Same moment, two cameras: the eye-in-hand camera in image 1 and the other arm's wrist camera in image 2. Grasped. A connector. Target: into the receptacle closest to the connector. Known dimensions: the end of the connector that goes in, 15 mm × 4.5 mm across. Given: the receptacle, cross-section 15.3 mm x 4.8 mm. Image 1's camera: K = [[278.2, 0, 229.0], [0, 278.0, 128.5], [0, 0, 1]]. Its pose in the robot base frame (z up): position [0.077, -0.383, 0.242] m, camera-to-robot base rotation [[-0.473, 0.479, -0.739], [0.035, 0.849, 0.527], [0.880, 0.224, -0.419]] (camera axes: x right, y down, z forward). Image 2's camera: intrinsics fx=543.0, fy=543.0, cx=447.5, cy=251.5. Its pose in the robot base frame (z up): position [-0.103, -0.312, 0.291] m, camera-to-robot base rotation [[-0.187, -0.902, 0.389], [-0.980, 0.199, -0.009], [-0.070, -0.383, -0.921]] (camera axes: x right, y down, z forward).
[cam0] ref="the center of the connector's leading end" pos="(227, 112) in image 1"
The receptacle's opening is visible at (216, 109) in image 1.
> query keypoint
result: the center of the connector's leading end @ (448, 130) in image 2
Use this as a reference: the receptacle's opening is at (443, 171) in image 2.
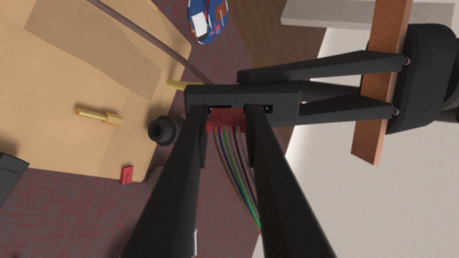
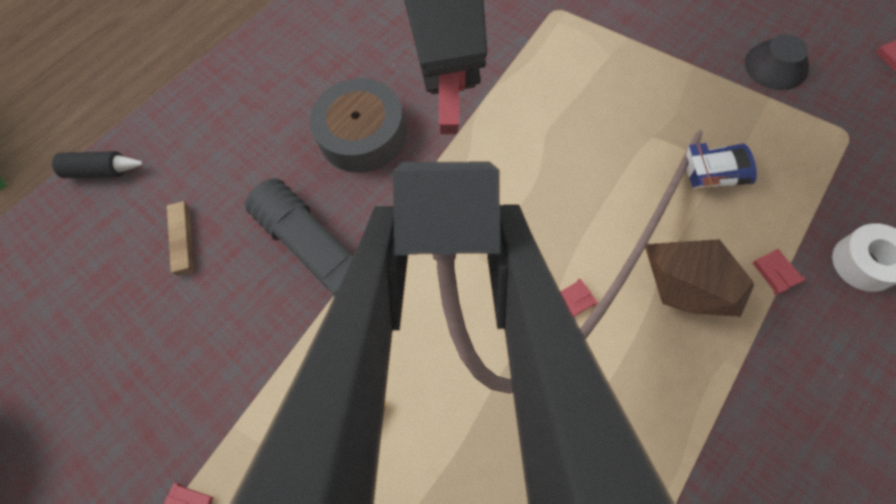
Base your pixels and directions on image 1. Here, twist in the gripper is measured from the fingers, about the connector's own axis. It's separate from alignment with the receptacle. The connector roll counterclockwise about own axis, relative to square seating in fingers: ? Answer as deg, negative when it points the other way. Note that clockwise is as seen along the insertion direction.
0

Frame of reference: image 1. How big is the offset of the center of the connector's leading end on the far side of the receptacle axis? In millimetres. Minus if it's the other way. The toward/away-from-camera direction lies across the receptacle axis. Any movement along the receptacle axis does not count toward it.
-2.0

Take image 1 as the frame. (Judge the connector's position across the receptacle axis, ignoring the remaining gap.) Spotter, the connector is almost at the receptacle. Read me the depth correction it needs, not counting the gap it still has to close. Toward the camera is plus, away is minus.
-2.0 mm

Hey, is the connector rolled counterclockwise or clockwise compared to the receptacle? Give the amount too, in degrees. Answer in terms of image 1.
0°

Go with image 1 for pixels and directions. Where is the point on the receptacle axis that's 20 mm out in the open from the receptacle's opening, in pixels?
(214, 122)

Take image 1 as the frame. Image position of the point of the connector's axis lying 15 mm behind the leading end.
(226, 122)

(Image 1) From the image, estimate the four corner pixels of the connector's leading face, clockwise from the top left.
(211, 108), (242, 107), (242, 116), (212, 116)

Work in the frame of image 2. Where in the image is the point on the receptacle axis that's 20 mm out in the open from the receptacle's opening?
(441, 89)

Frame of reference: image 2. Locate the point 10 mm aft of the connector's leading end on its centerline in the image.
(448, 87)

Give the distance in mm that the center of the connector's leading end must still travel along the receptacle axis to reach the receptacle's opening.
9.5 mm

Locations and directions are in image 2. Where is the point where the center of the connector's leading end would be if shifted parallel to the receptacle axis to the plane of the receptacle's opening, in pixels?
(449, 170)

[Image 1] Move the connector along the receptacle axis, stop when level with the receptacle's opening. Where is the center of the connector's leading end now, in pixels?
(227, 106)
